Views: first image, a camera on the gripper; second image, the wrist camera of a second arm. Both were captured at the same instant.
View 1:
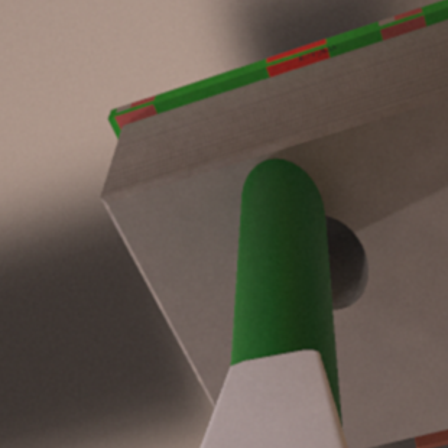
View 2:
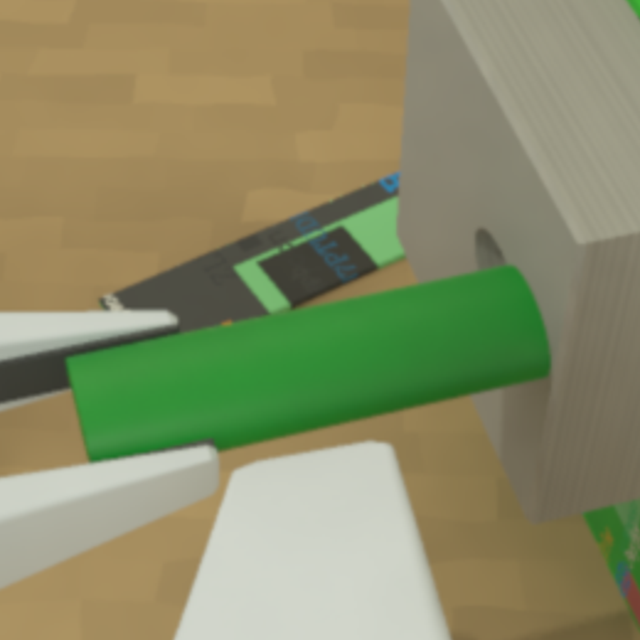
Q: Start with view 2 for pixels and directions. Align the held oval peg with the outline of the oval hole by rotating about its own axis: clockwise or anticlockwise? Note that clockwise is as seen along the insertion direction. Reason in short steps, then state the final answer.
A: Across its leading end, its midline runs from (504, 271) to (549, 371)
Matched to the oval hole, that would run from (503, 275) to (550, 367)
So it's rolled about 6° clockwise
So: anticlockwise
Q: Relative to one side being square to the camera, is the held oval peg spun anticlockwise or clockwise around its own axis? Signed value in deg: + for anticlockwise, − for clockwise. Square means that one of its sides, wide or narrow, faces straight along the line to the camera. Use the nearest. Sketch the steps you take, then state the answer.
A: Across its leading end, its midline runs from (504, 271) to (549, 371)
Square to the camera, that would run from (513, 257) to (540, 383)
So it's rolled about 34° anticlockwise
So: 34
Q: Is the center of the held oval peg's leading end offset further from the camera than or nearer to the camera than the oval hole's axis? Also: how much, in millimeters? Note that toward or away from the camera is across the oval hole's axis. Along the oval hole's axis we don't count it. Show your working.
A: View 2: leading end at (526, 320), oval hole at (496, 281)
View 1: leading end at (283, 212), oval hole at (327, 264)
Let g be the gap along the axis, d the offset away from view 2's camera, and s the offset downward in view 2
s ≈ 9.5 mm
In view 2 it looks -4.4 mm out along the axis: 0.95 g + 0.31 d = -4.4
In view 1 it looks -8.8 mm across the axis (right is positive): 0.89 d + 0.45 s = -8.8
Solving: g = 0.2 mm, d = -14.7 mm
So: nearer, 14.7 mm
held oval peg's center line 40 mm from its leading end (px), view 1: (284, 323)
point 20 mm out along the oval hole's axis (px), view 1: (331, 316)
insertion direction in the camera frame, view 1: [-0.01, -0.63, 0.77]
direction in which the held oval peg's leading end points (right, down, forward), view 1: [-0.01, -0.63, 0.77]
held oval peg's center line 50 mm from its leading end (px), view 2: (294, 371)
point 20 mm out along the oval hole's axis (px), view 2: (408, 299)
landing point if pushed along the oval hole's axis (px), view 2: (527, 320)
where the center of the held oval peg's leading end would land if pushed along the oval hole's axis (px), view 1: (283, 211)
